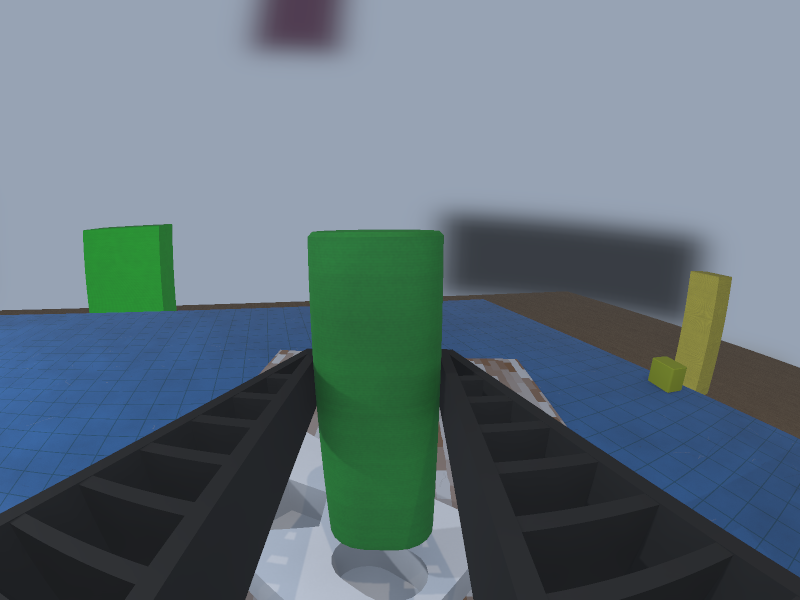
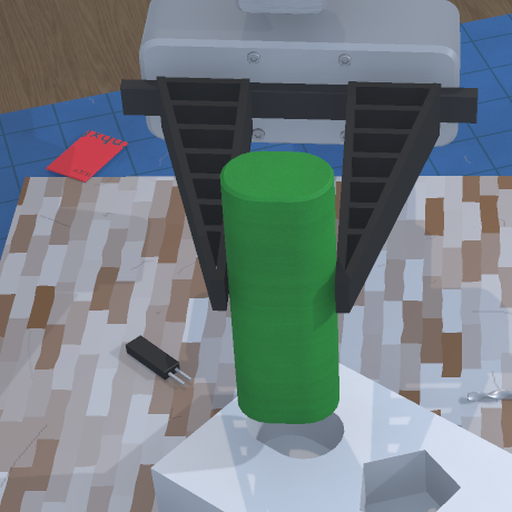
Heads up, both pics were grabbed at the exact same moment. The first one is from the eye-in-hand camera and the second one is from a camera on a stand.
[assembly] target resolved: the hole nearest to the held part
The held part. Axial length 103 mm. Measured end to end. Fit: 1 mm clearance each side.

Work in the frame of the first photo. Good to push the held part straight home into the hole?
Not yet. Swing the held part's tail end 2° right, pivoting on its bottom. Twist it 37° clockwise, as seen from its tail end. Shift the held part 0.8 mm left and 5.1 mm towards the camera. Then slide it straight in.
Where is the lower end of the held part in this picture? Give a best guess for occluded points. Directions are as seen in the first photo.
[381, 526]
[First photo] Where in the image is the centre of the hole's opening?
[379, 566]
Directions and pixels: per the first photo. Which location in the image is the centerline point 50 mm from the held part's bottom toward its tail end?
[378, 409]
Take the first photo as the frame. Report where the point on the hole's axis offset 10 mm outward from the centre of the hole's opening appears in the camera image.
[379, 550]
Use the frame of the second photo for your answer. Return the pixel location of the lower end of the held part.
[288, 400]
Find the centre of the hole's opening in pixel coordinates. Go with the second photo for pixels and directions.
[294, 425]
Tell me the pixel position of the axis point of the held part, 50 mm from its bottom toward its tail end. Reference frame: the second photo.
[283, 296]
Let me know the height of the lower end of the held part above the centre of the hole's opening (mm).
18.0 mm
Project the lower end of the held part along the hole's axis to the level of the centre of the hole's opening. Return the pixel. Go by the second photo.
[292, 435]
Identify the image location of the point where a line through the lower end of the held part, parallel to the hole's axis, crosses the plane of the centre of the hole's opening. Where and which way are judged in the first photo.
[381, 556]
